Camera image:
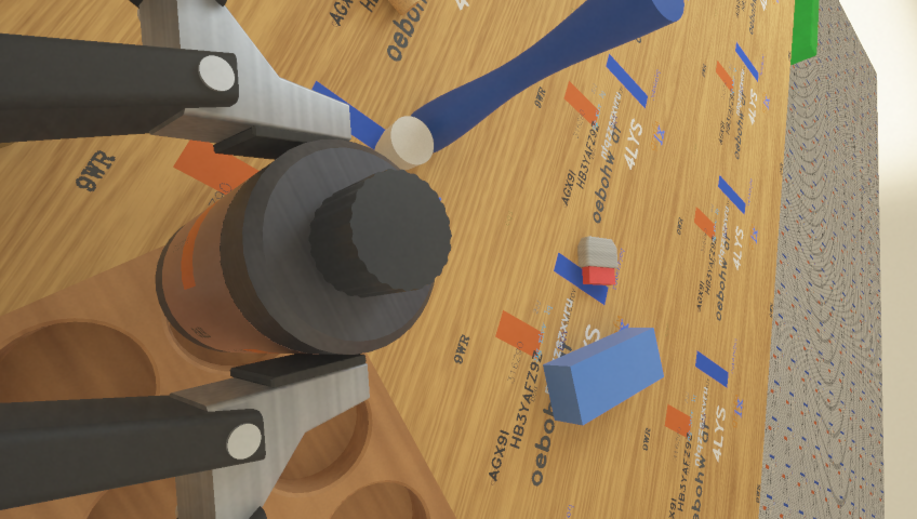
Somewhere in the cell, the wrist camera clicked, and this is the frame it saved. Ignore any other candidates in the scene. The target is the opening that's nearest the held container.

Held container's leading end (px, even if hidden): (234, 281)
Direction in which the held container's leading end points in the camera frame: [-0.67, 0.13, 0.73]
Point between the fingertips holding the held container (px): (335, 254)
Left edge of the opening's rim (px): (165, 308)
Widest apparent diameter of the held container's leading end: 131 px
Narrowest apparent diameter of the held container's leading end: 123 px
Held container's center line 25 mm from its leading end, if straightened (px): (244, 278)
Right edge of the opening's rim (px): (303, 306)
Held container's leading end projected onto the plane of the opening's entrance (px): (223, 283)
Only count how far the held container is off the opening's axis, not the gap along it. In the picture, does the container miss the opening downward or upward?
It misses upward in the picture.
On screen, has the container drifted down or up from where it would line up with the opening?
Up
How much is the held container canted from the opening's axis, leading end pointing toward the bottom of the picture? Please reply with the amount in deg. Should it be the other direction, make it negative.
+4.9
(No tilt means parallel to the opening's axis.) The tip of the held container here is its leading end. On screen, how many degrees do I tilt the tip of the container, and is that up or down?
4.9°, up
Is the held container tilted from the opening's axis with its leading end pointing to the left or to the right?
Left
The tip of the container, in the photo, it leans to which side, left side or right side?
left
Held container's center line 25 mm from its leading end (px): (273, 269)
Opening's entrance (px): (238, 307)
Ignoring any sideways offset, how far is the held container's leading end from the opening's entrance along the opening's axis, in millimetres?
Hard to tell from nearly end-on: probably 34 to 53 mm. A look from the side would settle it.
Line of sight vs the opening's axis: 5.2°
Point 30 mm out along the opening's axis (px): (249, 310)
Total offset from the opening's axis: 9.0 mm
